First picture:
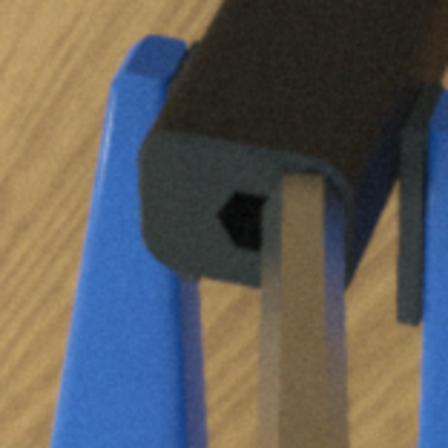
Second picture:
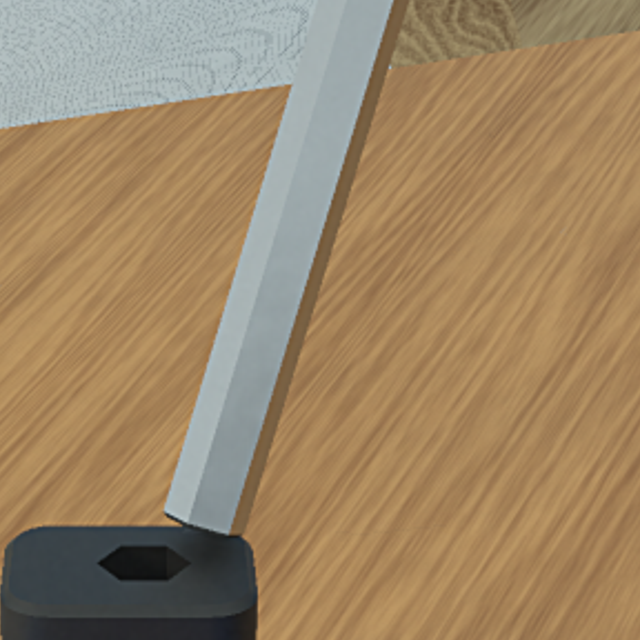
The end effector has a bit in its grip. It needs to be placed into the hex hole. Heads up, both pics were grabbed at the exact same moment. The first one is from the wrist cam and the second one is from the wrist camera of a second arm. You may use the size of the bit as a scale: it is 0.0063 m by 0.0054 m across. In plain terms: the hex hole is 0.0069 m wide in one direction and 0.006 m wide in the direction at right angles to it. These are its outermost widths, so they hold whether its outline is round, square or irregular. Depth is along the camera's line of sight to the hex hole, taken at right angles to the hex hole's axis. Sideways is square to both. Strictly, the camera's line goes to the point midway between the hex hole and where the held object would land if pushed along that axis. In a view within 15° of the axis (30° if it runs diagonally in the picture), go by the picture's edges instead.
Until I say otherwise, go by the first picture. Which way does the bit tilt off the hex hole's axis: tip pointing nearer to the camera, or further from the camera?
Further
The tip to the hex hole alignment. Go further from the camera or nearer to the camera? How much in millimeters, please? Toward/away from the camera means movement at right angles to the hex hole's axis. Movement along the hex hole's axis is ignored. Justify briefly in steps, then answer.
The first picture: tip at (302, 205), hex hole at (255, 223)
The second picture: tip at (202, 527), hex hole at (143, 563)
Let g be the gap along the axis, d the offset away from the first picture's camera, and s the offset to the right in the first picture
s ≈ 2.7 mm
In the first picture it looks -3.0 mm out along the axis: 0.68 g + 0.74 d - 0.01 s = -3.0
In the second picture it looks 2.6 mm out along the axis: 0.9 g - 0.4 d - 0.15 s = 2.6
Solving: g = 1.1 mm, d = -5.0 mm
Answer: Further, 5.0 mm
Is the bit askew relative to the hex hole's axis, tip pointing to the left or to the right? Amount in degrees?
Left, 10°
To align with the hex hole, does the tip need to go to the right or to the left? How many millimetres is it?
Left, 2.7 mm
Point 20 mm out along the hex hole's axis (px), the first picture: (175, 383)
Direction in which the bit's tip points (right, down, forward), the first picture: [0.00, -0.46, 0.89]
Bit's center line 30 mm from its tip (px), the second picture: (324, 127)
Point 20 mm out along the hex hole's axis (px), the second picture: (145, 298)
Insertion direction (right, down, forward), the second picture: [0.00, 0.90, 0.44]
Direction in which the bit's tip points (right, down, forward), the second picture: [-0.28, 0.94, 0.18]
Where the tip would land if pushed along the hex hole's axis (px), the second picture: (202, 541)
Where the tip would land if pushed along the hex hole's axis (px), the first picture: (306, 196)
